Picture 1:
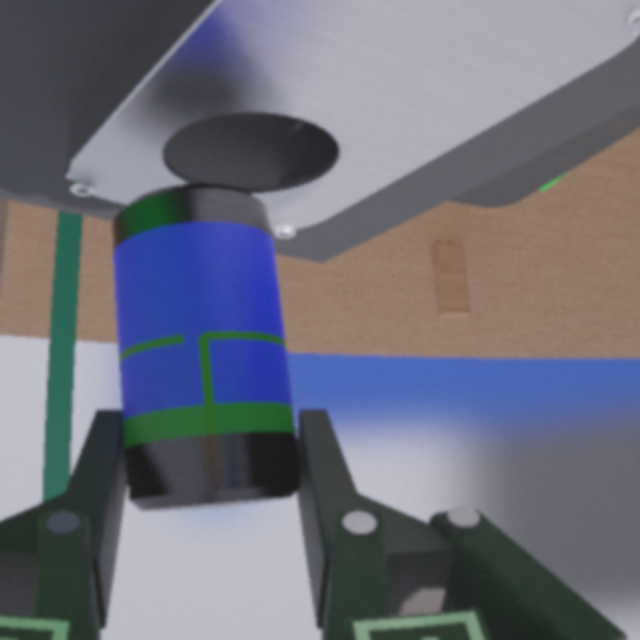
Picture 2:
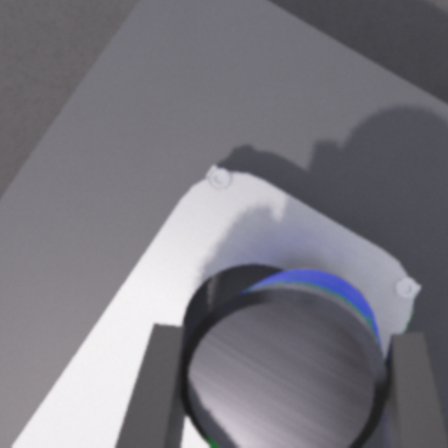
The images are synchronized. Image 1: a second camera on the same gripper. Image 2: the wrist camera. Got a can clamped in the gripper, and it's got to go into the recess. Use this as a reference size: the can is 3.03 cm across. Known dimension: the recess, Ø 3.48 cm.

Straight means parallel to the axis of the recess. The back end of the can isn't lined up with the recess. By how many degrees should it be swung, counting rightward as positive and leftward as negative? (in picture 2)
+5.2°
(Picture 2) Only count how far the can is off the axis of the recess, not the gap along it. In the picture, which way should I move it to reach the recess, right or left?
left
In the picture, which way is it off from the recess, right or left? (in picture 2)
right
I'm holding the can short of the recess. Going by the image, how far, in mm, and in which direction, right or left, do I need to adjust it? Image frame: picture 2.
11.9 mm, left
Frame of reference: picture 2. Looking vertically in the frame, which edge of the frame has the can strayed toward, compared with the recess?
The top edge
